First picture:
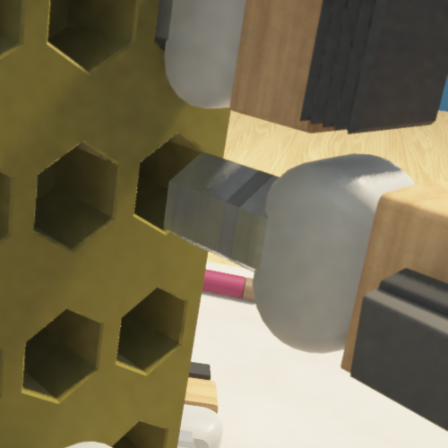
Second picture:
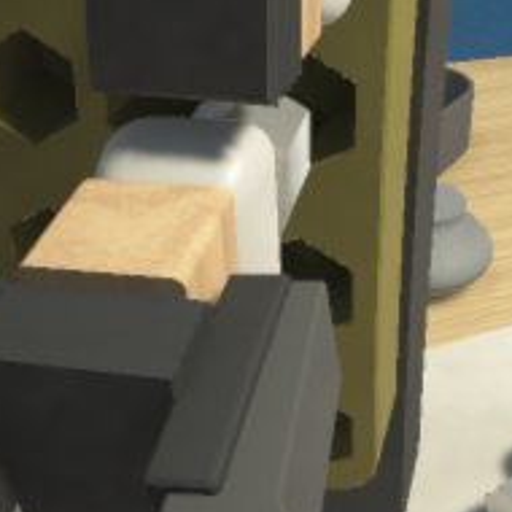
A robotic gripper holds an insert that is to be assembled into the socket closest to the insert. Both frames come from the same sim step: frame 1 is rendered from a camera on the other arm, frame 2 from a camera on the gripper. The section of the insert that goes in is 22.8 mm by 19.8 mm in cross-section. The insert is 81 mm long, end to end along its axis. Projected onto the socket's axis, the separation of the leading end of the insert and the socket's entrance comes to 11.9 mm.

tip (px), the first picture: (194, 197)
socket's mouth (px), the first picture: (172, 184)
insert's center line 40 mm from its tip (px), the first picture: (344, 257)
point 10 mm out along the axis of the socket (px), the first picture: (201, 196)
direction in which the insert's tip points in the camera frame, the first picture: [-0.60, -0.32, 0.73]
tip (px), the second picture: (256, 133)
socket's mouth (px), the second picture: (296, 111)
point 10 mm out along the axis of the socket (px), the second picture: (281, 134)
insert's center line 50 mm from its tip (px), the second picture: (167, 297)
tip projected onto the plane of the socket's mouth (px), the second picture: (275, 106)
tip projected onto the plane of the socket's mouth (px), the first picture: (161, 183)
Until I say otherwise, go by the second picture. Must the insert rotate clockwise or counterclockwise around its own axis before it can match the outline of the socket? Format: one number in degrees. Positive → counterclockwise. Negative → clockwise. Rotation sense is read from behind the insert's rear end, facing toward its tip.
-1
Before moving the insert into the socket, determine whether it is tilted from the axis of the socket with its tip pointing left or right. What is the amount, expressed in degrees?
left, 3°
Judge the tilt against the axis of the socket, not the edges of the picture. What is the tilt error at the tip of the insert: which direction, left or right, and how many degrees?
Left, 3°
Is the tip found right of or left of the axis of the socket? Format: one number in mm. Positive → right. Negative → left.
-4.0
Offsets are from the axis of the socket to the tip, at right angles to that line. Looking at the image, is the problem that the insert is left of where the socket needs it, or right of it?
It's left of it.
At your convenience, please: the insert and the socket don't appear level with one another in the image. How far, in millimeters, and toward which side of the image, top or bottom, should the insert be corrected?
Toward the bottom, 1.2 mm
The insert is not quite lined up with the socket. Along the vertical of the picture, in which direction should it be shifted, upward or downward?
Downward
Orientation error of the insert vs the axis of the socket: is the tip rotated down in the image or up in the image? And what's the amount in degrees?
0°
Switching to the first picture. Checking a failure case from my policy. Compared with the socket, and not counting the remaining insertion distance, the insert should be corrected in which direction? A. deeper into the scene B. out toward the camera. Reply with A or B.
A
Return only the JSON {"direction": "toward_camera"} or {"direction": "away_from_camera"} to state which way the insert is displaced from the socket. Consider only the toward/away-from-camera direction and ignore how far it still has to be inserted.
{"direction": "toward_camera"}
